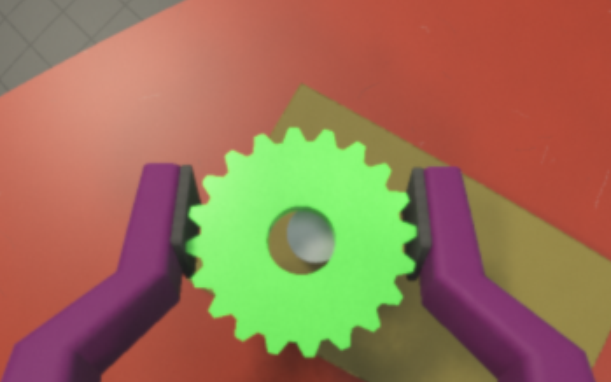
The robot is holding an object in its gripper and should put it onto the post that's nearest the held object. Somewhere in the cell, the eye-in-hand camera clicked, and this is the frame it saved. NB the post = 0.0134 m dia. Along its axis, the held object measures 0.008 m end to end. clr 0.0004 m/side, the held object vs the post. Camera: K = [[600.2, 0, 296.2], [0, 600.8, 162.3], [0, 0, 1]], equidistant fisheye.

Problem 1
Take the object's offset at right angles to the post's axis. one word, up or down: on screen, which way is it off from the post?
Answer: down

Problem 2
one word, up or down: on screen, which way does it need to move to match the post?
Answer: up

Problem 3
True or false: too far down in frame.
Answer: True

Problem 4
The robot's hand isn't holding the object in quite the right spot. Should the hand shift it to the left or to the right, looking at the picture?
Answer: It should shift it to the right.
